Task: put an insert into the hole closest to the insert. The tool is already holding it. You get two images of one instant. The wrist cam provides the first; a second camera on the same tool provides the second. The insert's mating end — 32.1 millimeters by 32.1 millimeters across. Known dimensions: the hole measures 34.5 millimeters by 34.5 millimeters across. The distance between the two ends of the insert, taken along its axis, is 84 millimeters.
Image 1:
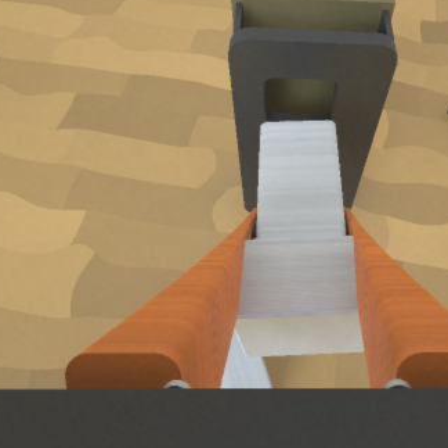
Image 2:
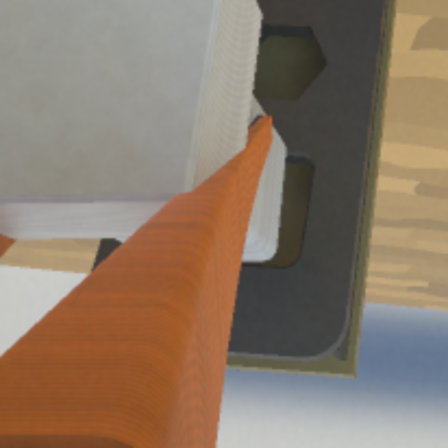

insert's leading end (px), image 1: (298, 143)
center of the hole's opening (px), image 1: (299, 103)
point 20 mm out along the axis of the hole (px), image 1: (299, 135)
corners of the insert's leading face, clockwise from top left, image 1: (262, 122), (333, 120), (330, 162), (267, 164)
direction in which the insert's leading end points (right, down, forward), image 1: [-0.04, -0.78, 0.63]
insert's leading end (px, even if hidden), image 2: (222, 199)
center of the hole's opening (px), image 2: (250, 205)
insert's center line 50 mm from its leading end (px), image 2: (151, 134)
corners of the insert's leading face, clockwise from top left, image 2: (176, 145), (284, 143), (273, 257), (156, 258)
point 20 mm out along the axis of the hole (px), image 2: (234, 182)
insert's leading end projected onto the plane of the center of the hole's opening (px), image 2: (248, 232)
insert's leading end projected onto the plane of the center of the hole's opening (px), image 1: (298, 92)
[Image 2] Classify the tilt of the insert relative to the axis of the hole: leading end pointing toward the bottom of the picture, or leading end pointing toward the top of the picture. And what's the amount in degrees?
up, 4 degrees
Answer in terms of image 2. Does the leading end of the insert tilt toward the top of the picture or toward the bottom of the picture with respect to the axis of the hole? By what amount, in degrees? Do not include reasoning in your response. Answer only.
up, 4 degrees
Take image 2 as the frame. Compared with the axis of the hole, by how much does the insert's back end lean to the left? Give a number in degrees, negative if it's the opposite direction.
1
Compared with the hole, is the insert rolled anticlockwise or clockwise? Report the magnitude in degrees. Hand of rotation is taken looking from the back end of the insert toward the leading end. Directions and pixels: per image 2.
anticlockwise, 4 degrees
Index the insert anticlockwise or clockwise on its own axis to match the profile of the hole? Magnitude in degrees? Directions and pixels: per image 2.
clockwise, 4 degrees
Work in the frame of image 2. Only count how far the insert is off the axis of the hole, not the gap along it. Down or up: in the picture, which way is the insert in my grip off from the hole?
down
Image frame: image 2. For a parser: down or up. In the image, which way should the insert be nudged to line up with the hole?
up
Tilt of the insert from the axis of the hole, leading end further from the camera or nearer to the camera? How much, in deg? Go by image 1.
further, 4 degrees
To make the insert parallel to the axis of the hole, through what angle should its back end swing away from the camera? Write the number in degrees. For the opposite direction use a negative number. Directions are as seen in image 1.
4
